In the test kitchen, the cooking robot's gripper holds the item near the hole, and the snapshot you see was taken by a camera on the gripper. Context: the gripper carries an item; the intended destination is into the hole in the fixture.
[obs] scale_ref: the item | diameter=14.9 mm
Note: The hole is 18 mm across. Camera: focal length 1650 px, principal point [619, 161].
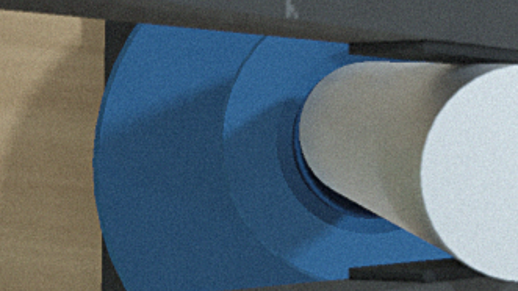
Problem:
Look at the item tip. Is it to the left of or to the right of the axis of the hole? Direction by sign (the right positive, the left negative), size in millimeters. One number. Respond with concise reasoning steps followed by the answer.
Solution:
Tip at [368, 130], hole at [371, 140]
Gap along the axis ≈ 8.3 mm
Pushed straight in, it lands at [368, 131]
Its miss has a component of 2.7 px to the left
Scale that way ≈ 8.92 px/mm
Offset = 2.7 / 8.92 = 0.3 mm
Answer: -0.3

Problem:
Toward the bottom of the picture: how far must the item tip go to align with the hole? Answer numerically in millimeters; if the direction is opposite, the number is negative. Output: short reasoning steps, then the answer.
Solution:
Tip at [368, 130], hole at [371, 140]
Gap along the axis ≈ 8.3 mm
Pushed straight in, it lands at [368, 131]
Its miss has a component of 8.6 px toward the top of the picture
Scale that way ≈ 8.82 px/mm
Offset = 8.6 / 8.82 = 1.0 mm
Answer: 1.0

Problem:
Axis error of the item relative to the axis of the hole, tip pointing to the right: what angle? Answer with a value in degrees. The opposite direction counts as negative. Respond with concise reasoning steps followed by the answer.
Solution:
Tip at [368, 130]
50 mm back along its center line: [468, 157]
If it were straight, that would be at [368, 118]
The difference has a component of 100.6 px to the right
At about 12.75 px/mm, that's 100.6 / 12.75 = 7.9 mm
Its top leans asin(7.9 / 50) = 9° that way, so its tip points to the left
Answer: -9

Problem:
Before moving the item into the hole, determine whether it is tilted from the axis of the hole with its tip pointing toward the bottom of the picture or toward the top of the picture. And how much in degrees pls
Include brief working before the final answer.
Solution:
Tip at [368, 130]
50 mm back along its center line: [468, 157]
If it were straight, that would be at [368, 118]
The difference has a component of 38.2 px toward the bottom of the picture
At about 12.66 px/mm, that's 38.2 / 12.66 = 3.0 mm
Its top leans asin(3.0 / 50) = 3° that way, so its tip points toward the top of the picture
Answer: up, 3°
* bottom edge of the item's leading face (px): [368, 198]
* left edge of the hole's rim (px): [291, 140]
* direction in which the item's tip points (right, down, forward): [-0.30, -0.06, 0.95]
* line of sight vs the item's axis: 9°
